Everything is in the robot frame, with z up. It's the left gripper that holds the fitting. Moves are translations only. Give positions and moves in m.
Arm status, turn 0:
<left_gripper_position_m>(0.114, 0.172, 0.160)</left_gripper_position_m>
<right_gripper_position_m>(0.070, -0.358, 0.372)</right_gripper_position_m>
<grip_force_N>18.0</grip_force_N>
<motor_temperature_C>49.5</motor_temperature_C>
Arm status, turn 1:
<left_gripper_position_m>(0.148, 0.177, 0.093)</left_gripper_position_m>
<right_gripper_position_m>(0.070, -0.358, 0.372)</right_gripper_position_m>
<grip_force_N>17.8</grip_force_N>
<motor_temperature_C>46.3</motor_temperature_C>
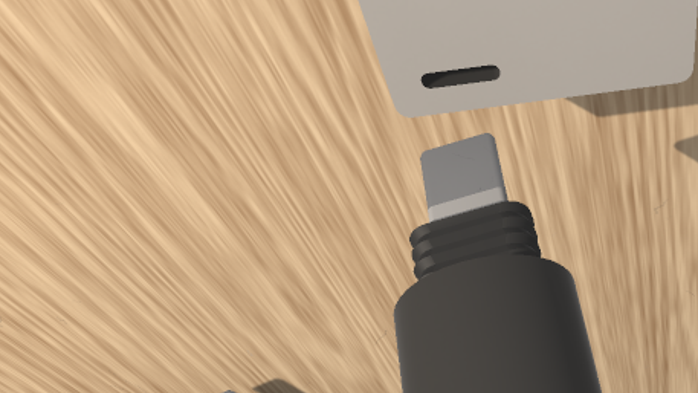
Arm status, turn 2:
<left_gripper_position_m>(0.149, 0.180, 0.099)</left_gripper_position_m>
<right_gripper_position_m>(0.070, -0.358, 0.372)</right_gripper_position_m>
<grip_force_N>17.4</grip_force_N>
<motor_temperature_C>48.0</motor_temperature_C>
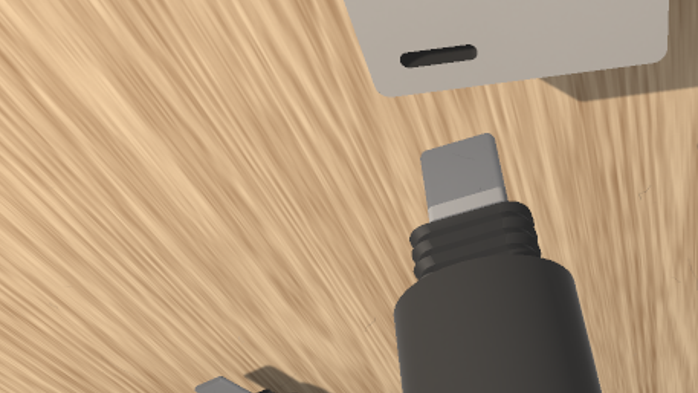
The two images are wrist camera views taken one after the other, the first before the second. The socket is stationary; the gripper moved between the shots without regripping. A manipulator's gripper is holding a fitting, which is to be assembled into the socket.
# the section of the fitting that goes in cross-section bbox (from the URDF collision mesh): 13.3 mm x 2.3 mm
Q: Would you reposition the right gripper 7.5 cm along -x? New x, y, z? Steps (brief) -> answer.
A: Now at (0.070, -0.358, 0.372)
Move by (-0.075, 0.000, 0.000)
x: 0.070 - 0.075 = -0.005
y: -0.358 + 0.000 = -0.358
z: 0.372 + 0.000 = 0.372
Final answer: (-0.005, -0.358, 0.372)
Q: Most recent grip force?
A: 17.4 N
